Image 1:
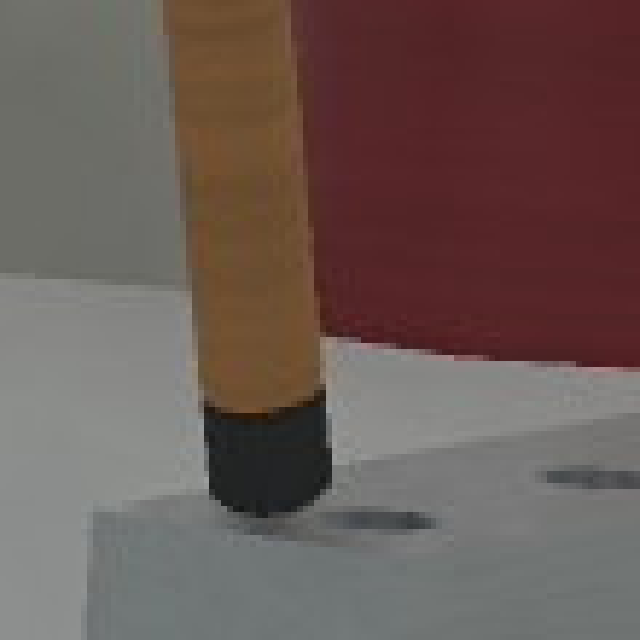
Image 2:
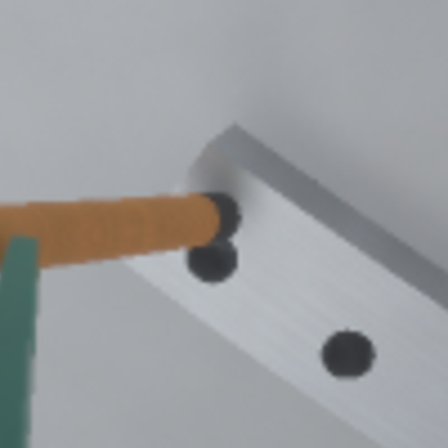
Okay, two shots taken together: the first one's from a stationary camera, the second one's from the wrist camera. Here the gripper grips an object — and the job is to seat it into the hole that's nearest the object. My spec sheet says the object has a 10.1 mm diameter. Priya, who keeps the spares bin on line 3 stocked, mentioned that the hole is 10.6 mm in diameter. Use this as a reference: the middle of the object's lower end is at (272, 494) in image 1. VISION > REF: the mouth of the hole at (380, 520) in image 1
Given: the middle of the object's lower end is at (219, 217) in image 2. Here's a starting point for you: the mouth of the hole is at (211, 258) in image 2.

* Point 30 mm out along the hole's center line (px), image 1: (406, 162)
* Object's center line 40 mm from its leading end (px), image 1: (229, 52)
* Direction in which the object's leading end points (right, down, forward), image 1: [0.01, 0.94, 0.34]
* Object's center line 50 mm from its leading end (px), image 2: (66, 233)
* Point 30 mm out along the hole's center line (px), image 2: (173, 304)
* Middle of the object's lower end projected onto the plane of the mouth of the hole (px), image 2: (221, 215)
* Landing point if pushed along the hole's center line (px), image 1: (271, 511)

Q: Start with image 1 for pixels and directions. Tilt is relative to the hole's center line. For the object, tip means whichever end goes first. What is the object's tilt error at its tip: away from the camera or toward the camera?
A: The tip is off by 16.5° away from the camera.

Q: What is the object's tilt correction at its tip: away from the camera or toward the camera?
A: The tip needs 16.5° toward the camera.

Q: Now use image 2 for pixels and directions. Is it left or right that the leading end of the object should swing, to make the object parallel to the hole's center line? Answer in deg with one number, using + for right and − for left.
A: -16.1

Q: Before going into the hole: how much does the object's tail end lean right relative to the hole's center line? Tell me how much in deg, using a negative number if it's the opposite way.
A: -16.1
